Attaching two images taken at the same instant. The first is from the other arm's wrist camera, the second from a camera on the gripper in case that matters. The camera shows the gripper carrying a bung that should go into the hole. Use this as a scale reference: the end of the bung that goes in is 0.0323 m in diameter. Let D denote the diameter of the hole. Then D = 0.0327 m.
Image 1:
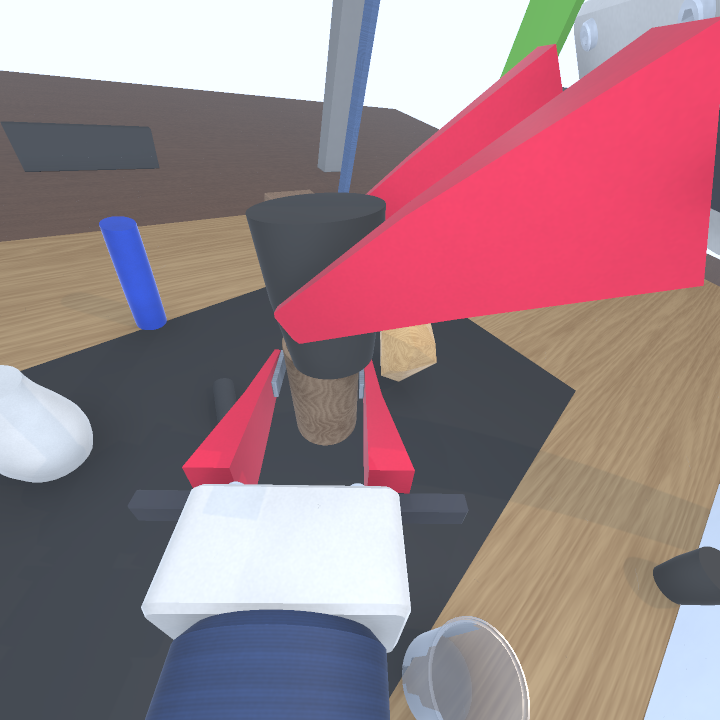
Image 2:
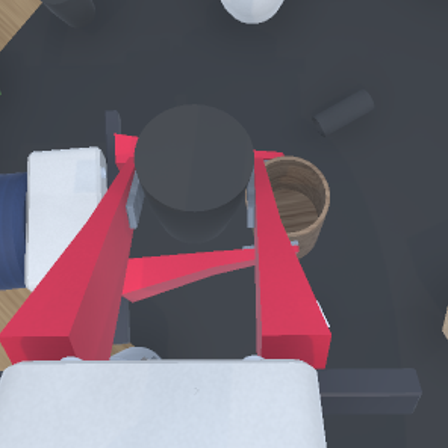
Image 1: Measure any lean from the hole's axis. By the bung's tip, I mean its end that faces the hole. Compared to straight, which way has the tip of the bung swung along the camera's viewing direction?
Toward the camera

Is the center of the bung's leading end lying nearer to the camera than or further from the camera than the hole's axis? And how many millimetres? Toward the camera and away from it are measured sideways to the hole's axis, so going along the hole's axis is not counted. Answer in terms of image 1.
37 mm nearer

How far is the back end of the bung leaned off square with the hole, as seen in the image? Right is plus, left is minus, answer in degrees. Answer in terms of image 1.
-3.1°

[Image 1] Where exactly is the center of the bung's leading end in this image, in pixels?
(333, 353)

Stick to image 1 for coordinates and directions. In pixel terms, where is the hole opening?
(321, 339)

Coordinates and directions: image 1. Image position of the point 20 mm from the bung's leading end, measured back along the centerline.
(326, 298)

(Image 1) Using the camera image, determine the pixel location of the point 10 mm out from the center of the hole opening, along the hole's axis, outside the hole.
(320, 322)

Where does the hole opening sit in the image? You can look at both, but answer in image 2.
(287, 195)

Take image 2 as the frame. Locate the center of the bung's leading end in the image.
(195, 209)

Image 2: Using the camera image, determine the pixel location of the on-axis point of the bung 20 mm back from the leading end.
(195, 188)

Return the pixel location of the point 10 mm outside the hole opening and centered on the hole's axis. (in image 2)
(287, 188)

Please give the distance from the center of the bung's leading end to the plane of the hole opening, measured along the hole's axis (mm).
27

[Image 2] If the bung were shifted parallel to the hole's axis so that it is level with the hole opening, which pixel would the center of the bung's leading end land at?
(205, 225)

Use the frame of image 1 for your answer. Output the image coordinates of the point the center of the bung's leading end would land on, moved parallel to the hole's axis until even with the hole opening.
(334, 402)

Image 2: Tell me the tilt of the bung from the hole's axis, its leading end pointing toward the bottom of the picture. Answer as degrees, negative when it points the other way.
5.4

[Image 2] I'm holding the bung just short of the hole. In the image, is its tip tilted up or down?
Down
